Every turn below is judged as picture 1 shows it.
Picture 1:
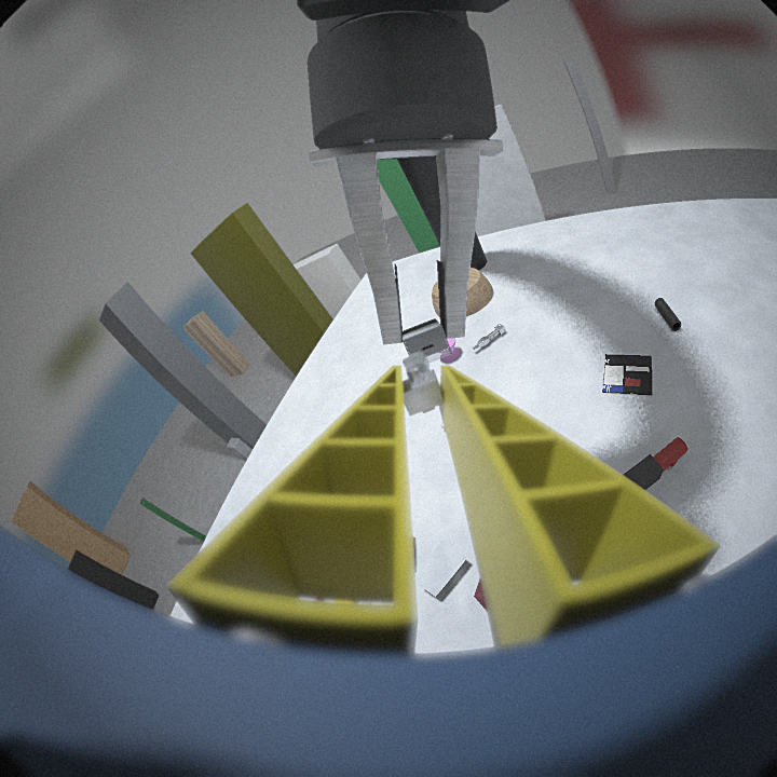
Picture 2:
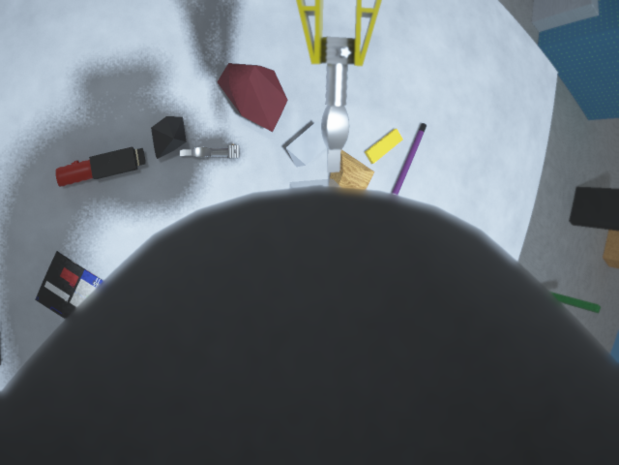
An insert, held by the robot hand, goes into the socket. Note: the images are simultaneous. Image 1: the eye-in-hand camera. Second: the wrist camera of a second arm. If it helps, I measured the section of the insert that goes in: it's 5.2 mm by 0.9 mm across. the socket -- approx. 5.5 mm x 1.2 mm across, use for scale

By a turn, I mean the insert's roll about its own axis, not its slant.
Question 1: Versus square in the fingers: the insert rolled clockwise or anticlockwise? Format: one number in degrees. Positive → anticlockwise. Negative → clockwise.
22
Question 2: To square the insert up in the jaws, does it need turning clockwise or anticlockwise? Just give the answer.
clockwise
